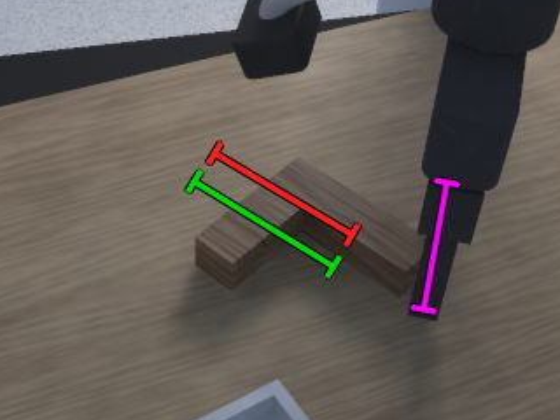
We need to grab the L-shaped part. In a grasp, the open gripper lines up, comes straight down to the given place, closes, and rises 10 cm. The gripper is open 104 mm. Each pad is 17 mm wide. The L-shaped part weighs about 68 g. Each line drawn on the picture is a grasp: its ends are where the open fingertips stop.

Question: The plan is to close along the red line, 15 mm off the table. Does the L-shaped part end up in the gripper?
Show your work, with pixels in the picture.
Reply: Open fingertips: [214, 153] and [352, 234]
Way in: a finger hits the L-shaped part at [361, 217].
Answer: No.
